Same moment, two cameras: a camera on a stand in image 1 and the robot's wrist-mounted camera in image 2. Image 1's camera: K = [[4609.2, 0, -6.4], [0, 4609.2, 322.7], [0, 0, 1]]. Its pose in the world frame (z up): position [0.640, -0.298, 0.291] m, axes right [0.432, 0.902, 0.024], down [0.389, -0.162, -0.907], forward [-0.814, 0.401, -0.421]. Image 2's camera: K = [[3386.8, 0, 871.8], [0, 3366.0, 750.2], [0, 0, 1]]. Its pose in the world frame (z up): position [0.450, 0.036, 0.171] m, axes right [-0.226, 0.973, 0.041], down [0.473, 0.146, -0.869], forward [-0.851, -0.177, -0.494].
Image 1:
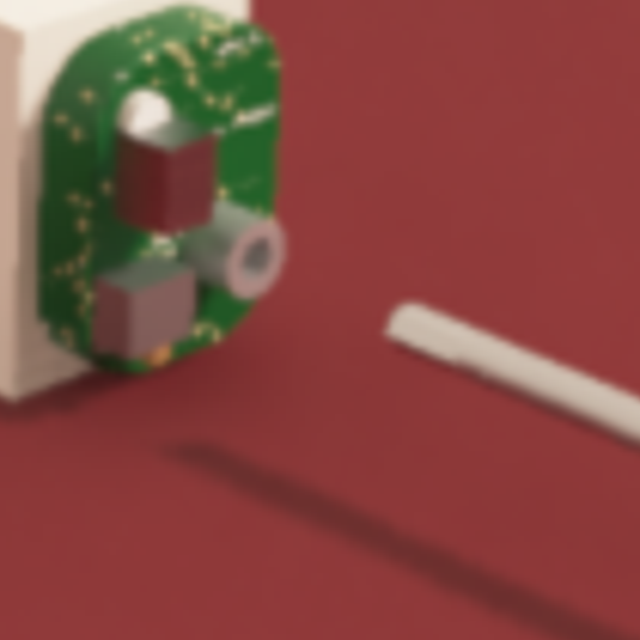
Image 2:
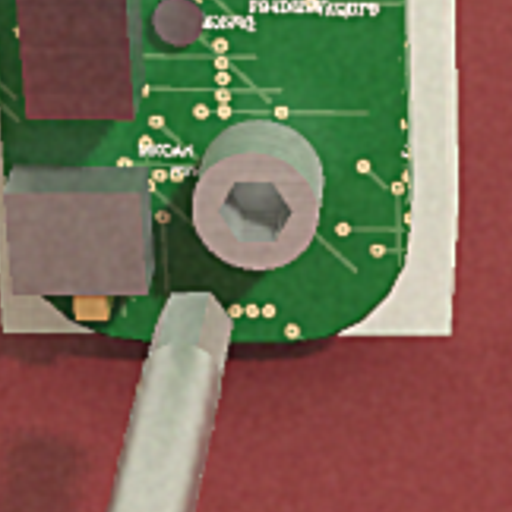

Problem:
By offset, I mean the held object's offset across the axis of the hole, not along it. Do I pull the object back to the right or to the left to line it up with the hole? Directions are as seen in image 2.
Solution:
right
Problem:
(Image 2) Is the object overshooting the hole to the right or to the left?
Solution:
left
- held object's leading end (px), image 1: (401,324)
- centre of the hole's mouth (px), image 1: (256,259)
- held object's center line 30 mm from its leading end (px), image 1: (613,415)
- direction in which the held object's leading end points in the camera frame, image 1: [-0.69, -0.32, 0.65]
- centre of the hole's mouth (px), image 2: (255,211)
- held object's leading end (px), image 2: (194,321)
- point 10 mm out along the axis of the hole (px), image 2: (245,260)
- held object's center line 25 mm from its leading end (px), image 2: (159,475)
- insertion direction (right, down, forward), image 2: [-0.08, -0.50, 0.86]
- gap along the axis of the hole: 24 mm
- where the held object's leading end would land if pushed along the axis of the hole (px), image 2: (223,198)
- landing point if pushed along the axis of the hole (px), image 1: (242,256)
